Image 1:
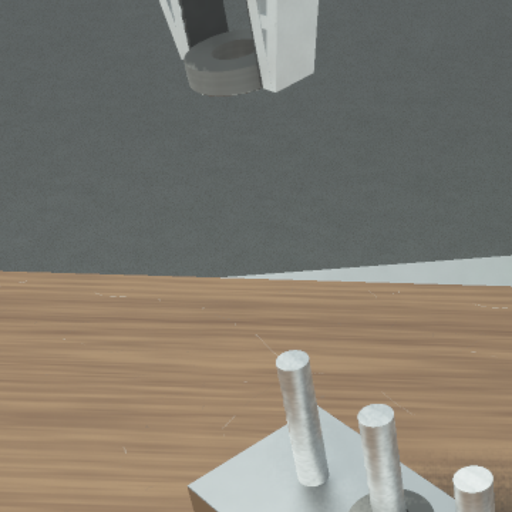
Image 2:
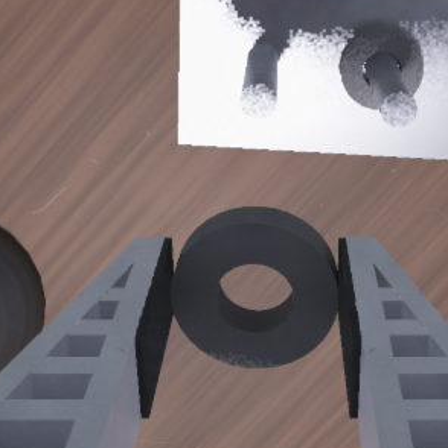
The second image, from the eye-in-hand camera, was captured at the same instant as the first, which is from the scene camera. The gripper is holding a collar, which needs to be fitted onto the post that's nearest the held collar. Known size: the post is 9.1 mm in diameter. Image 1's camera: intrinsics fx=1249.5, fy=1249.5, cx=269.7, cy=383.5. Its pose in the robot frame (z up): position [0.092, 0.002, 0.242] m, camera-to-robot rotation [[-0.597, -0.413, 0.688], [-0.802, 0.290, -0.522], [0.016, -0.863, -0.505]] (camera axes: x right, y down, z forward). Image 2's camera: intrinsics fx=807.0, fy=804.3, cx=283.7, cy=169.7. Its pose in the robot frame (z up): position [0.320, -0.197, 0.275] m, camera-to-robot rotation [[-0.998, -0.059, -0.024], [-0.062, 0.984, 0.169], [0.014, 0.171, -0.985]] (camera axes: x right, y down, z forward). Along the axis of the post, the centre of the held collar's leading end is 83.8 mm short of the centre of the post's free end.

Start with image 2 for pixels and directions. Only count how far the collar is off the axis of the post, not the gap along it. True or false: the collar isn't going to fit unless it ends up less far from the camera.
True
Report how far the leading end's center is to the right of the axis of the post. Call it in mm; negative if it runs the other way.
2.3
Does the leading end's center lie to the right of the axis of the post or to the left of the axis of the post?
right
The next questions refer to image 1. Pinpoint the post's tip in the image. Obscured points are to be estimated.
(292, 360)
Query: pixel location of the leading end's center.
(240, 73)
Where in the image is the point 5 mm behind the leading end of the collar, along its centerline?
(236, 52)
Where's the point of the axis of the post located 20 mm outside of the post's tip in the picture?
(281, 299)
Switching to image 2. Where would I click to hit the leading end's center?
(257, 277)
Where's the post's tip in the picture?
(258, 101)
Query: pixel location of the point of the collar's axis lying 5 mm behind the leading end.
(254, 295)
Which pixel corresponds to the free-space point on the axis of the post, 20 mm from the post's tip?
(256, 128)
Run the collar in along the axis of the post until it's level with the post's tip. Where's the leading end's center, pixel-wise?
(267, 106)
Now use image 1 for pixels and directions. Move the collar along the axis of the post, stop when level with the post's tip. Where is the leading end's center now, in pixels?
(294, 365)
